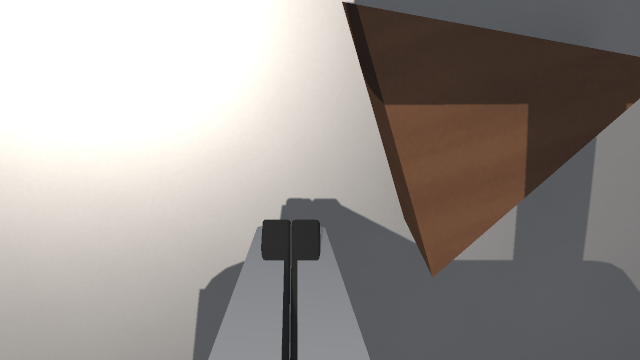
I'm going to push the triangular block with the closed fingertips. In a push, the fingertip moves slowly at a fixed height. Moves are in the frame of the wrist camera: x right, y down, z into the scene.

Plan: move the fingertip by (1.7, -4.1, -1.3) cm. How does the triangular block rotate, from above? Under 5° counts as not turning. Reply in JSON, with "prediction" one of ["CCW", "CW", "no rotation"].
{"prediction": "CW"}

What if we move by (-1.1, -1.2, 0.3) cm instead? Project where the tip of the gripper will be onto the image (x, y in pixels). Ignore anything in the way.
(238, 174)

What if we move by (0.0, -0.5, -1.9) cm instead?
(285, 211)
